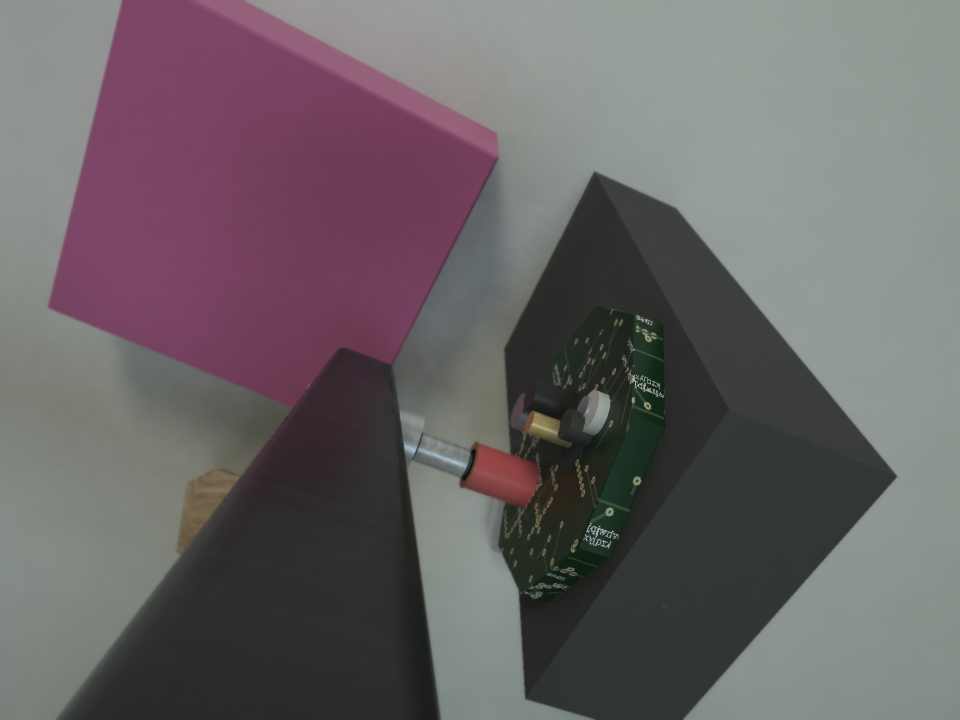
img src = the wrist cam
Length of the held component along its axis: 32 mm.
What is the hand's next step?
It's lined up and straight, so push it straight in.
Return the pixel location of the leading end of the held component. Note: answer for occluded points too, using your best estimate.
[468, 464]
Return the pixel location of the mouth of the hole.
[469, 464]
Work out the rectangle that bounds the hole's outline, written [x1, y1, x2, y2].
[462, 448, 476, 480]
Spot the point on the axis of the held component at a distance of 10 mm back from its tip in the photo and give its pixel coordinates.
[417, 446]
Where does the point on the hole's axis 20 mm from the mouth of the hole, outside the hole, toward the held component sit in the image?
[366, 428]
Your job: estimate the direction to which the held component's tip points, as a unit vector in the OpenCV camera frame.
[0.91, 0.36, 0.19]
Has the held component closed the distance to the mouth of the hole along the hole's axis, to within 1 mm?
yes
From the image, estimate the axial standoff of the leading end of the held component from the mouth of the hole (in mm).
0.2
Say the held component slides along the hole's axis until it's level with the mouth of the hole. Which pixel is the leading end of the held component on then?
[469, 465]
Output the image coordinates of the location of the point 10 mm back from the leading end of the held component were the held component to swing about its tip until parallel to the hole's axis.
[417, 447]
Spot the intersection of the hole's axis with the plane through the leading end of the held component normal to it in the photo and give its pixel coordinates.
[468, 464]
